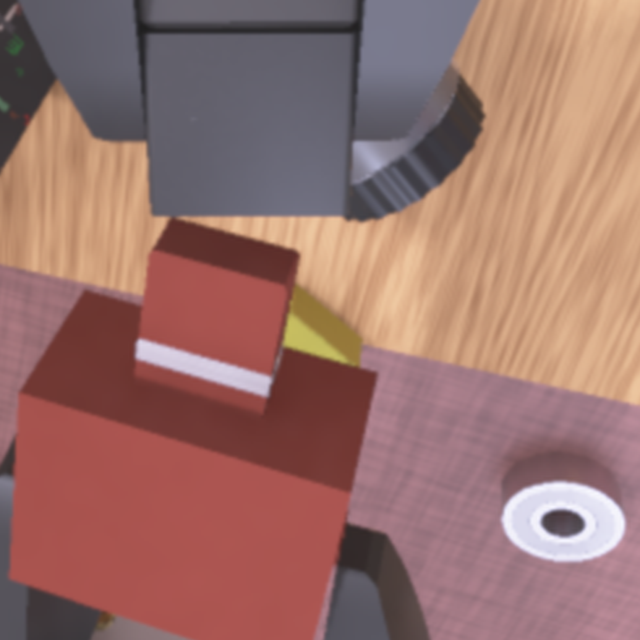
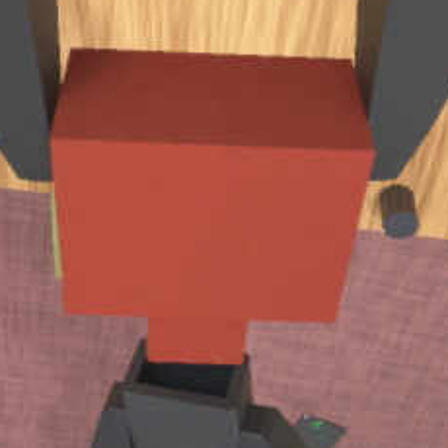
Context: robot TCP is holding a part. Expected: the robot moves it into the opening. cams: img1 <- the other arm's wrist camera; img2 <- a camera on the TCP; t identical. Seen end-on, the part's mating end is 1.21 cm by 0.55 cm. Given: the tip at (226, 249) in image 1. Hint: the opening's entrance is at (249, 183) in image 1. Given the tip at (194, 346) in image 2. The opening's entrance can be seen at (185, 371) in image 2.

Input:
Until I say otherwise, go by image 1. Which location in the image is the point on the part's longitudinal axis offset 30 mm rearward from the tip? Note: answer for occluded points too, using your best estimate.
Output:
(187, 495)
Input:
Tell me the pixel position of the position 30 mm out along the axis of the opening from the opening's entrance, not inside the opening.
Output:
(250, 444)
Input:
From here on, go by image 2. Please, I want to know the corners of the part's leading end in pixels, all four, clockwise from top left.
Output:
(151, 328), (238, 331), (239, 364), (149, 361)
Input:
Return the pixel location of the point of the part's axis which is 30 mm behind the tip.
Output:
(207, 170)
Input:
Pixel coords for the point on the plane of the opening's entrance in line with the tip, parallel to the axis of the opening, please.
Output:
(199, 377)
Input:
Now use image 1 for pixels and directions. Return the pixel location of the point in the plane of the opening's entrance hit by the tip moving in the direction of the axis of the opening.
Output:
(225, 187)
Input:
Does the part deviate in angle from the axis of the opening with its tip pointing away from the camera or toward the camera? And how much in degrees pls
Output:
away, 1°
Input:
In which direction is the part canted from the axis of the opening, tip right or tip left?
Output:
right
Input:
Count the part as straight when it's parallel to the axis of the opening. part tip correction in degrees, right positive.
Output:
-8
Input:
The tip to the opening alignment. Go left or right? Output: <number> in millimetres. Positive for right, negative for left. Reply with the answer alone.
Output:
+2.0
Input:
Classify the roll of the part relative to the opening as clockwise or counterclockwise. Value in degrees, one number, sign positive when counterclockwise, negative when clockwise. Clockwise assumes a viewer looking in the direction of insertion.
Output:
+15
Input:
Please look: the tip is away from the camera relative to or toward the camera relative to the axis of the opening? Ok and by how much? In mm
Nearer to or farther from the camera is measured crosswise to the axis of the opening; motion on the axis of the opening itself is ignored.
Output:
toward, 0.5 mm
